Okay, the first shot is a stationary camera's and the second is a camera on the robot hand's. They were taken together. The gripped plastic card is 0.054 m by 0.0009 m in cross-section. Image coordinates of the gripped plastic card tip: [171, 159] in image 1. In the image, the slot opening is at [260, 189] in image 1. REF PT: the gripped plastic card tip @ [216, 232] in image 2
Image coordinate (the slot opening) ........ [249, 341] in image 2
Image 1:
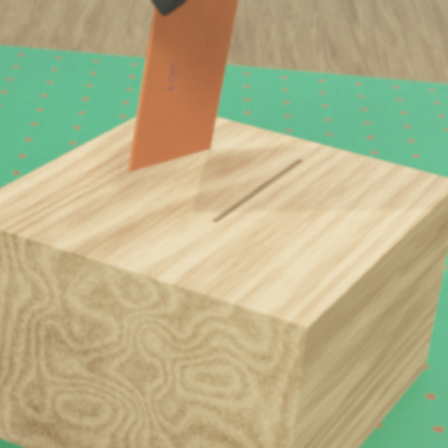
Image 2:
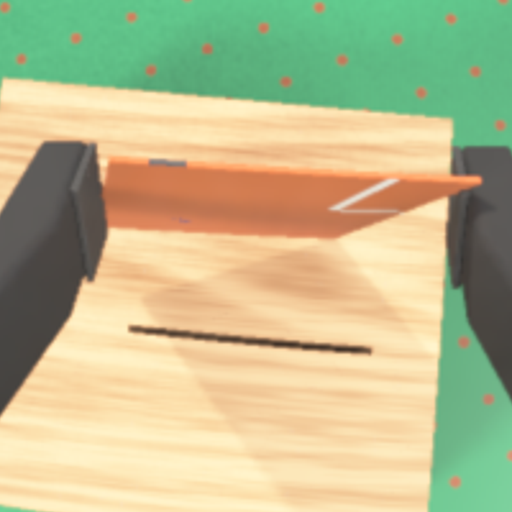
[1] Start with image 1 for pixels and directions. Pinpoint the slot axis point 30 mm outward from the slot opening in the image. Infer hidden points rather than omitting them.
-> [271, 82]
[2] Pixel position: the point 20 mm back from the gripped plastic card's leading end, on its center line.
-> [184, 86]
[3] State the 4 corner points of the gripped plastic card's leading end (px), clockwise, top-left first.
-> [129, 170], [205, 149], [208, 149], [133, 171]
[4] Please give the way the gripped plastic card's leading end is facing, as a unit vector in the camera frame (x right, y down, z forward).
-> [-0.19, 0.90, 0.39]
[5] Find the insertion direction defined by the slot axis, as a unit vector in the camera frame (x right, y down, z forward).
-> [-0.08, 0.83, 0.55]
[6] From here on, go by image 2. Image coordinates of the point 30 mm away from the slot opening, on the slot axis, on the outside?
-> [245, 336]
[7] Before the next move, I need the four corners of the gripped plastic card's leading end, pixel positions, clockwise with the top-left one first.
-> [101, 223], [328, 235], [328, 239], [101, 227]
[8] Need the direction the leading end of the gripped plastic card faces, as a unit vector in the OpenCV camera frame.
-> [-0.26, 0.24, 0.94]
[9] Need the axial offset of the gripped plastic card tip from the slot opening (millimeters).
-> 5.5
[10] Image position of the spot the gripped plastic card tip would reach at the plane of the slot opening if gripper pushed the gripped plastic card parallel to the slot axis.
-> [218, 235]
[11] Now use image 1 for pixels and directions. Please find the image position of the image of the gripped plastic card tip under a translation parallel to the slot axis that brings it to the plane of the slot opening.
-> [170, 178]
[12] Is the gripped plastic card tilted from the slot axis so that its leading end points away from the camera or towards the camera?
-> Towards
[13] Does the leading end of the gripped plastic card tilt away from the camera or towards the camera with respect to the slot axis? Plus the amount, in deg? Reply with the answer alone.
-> 10° towards
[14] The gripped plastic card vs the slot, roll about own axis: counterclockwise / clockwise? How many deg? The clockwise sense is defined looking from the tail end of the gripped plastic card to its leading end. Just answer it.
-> 4° counterclockwise
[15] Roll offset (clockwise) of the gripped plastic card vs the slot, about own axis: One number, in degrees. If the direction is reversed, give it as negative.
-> -4
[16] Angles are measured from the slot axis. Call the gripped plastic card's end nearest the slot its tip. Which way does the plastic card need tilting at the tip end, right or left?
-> Right
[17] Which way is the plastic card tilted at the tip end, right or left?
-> Left
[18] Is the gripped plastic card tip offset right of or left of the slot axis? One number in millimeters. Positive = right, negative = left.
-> -25.0
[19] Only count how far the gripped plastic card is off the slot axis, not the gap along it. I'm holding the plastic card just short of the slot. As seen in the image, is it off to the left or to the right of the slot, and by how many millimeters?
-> To the left, 25.0 mm
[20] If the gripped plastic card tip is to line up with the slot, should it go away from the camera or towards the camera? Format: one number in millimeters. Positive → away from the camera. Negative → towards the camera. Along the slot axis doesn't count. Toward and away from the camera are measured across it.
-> -1.9
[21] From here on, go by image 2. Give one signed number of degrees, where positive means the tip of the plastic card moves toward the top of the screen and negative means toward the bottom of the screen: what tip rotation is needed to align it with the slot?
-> -2
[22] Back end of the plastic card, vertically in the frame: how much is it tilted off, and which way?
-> 2°, down
